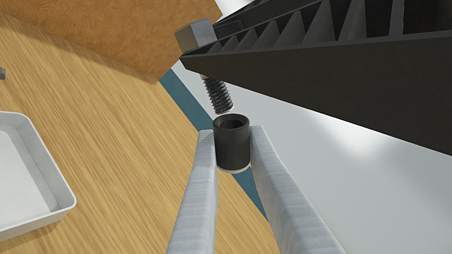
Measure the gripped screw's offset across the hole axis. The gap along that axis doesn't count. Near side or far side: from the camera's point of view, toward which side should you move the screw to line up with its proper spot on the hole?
Near side

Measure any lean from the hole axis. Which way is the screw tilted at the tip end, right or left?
Right

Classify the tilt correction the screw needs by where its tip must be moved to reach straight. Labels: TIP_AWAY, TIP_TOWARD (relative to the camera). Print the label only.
TIP_AWAY

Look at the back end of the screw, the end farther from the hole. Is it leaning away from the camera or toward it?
Away

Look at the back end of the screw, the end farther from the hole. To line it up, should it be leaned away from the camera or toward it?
Toward it

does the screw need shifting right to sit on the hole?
yes

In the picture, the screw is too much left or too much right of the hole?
Too much left

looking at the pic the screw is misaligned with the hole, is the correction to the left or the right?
to the right
